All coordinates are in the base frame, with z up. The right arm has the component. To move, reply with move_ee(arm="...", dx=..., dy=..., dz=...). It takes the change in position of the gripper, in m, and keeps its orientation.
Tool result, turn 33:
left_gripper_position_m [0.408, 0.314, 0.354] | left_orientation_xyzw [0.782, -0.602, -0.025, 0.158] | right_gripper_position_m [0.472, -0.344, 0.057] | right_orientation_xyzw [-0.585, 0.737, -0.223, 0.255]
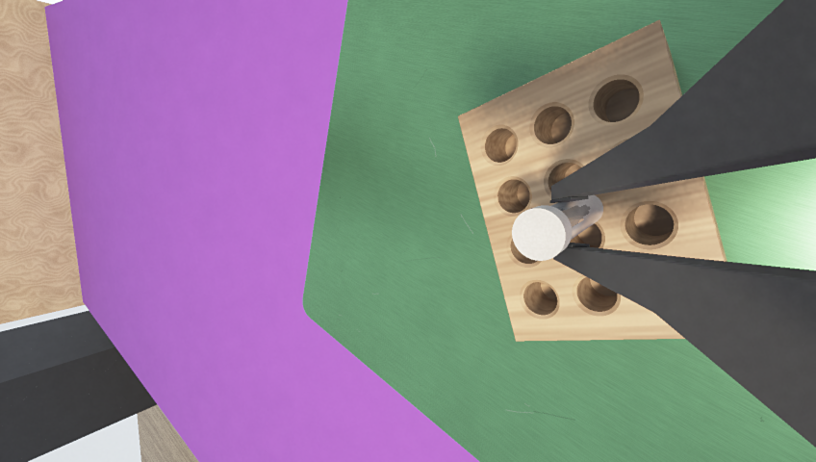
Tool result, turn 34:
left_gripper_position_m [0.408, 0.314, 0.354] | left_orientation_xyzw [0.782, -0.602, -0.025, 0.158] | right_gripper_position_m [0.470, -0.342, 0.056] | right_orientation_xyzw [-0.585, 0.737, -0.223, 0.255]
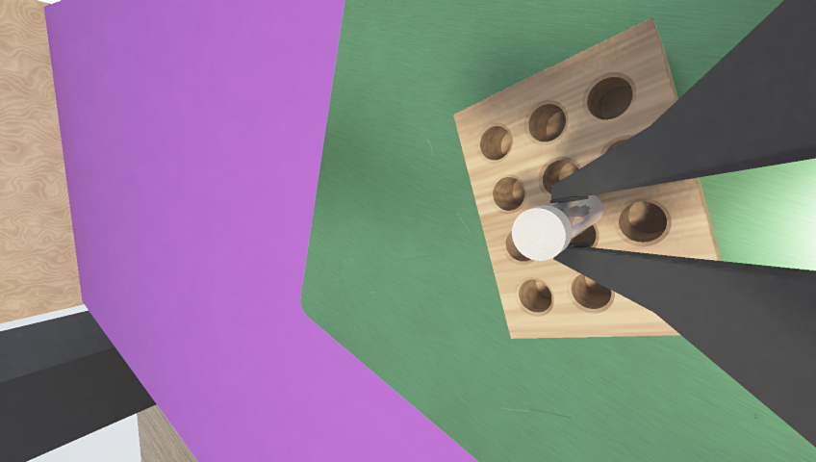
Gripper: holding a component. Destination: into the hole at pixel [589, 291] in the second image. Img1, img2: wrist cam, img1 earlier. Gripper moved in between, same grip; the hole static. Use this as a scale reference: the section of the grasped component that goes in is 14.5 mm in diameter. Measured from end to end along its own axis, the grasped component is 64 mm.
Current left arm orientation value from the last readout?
[0.782, -0.602, -0.025, 0.158]
